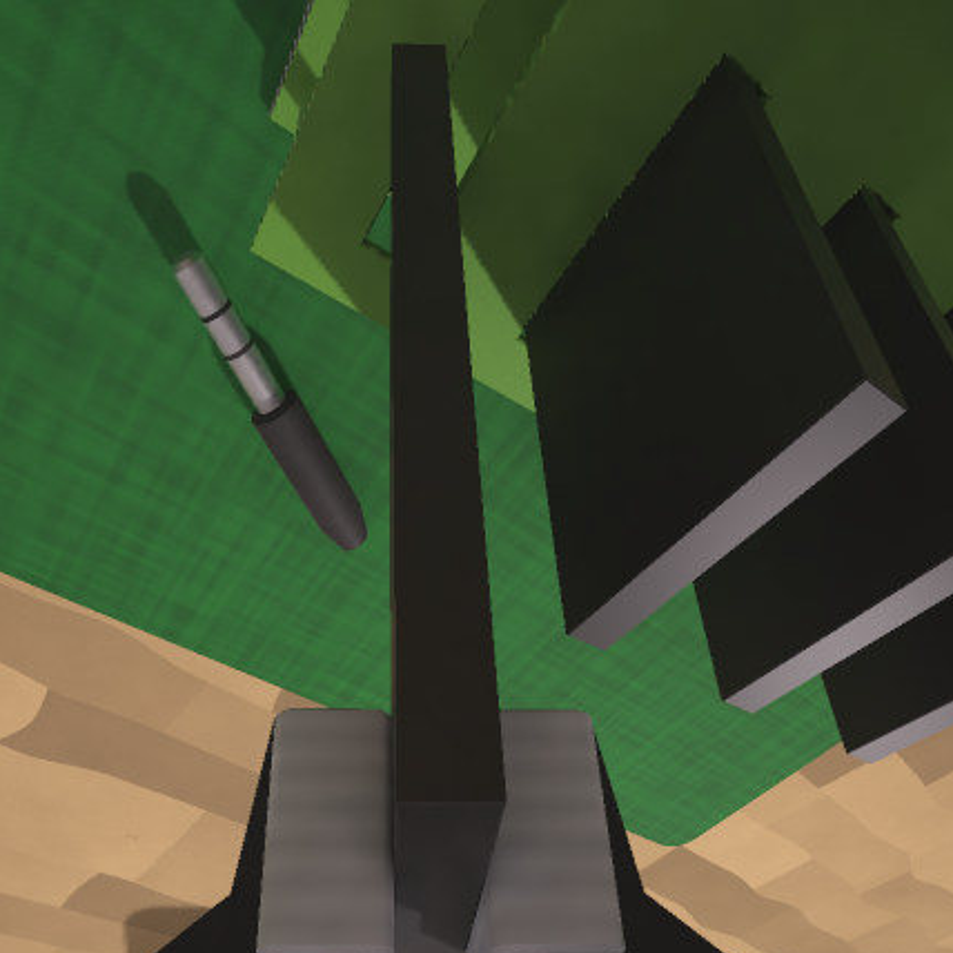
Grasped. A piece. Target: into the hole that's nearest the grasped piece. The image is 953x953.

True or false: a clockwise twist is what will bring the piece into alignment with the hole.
True
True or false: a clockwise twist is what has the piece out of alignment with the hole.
False
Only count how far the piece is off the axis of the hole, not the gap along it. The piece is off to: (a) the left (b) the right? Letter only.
a
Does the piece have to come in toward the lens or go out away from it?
in
